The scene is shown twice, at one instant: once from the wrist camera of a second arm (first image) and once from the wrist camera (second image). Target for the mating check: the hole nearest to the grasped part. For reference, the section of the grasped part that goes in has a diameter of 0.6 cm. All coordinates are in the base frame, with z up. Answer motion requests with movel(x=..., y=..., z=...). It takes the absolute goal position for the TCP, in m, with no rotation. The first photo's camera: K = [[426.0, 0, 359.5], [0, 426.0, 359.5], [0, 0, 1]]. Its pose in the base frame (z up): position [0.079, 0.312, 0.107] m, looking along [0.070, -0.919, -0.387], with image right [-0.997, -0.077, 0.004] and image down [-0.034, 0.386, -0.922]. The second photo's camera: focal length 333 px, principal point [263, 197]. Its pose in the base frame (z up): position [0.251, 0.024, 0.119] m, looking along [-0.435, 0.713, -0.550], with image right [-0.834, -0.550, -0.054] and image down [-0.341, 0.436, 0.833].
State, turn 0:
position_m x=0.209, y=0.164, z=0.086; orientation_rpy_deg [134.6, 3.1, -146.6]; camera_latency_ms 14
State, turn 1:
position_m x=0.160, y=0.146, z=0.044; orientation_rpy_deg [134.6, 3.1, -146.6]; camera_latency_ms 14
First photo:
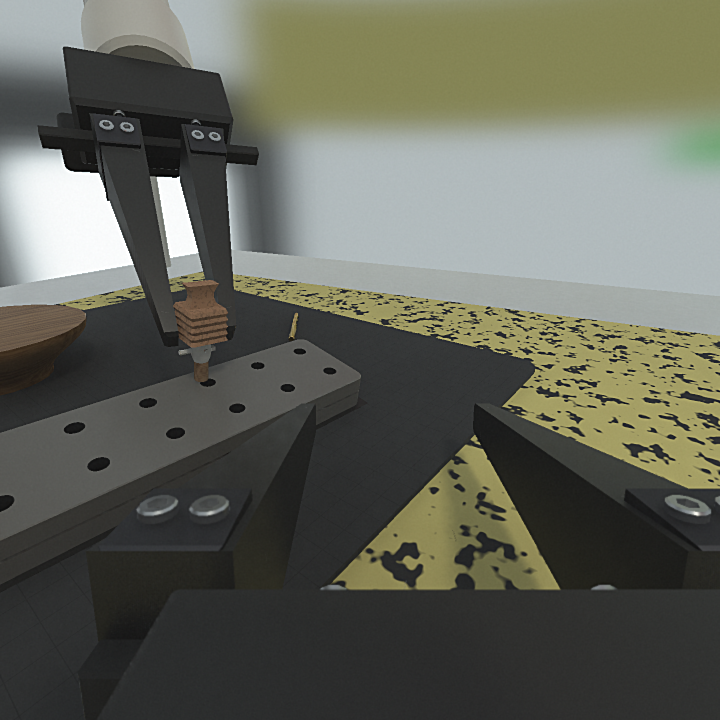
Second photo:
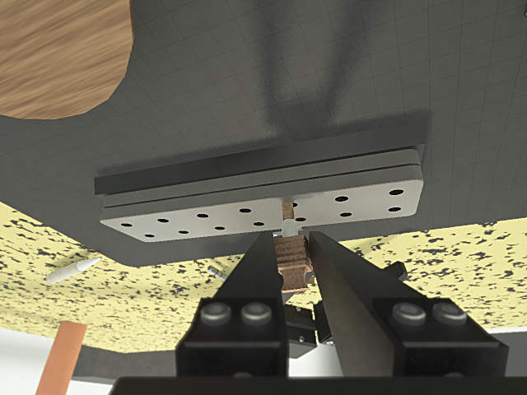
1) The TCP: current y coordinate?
0.146
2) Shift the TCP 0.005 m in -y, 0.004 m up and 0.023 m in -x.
movel(x=0.137, y=0.141, z=0.048)
